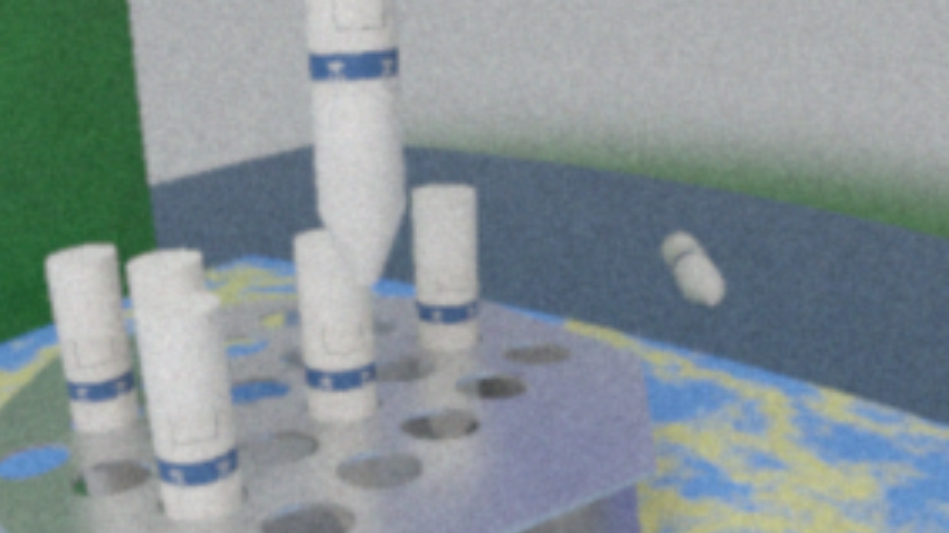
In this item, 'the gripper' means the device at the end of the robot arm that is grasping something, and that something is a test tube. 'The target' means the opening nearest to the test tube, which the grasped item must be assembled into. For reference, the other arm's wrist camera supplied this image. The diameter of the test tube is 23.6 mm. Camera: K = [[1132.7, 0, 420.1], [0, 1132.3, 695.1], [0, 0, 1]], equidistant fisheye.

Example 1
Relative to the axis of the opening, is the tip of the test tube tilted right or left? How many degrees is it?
0°
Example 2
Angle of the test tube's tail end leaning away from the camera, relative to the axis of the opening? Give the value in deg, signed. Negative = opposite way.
0
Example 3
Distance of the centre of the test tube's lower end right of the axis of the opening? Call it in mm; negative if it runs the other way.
-0.6
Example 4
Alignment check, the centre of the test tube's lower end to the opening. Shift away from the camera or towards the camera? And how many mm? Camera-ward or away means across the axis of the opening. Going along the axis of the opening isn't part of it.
Hard to tell from this view: probably between 3.0 mm towards and 8.0 mm away. A closer look or another angle would help.
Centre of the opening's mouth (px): (379, 469)
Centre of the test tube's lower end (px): (366, 281)
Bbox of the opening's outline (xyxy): [335, 450, 424, 489]
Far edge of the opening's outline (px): (378, 450)
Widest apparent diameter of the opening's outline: 89 px
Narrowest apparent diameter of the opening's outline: 38 px
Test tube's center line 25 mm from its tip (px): (361, 196)
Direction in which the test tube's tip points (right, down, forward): [0.04, 0.79, 0.61]
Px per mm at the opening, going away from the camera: 1.4
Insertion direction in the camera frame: [0.04, 0.80, 0.61]
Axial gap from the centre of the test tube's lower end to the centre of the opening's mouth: 59.1 mm
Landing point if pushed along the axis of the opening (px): (377, 468)
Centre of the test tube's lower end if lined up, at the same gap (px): (368, 282)
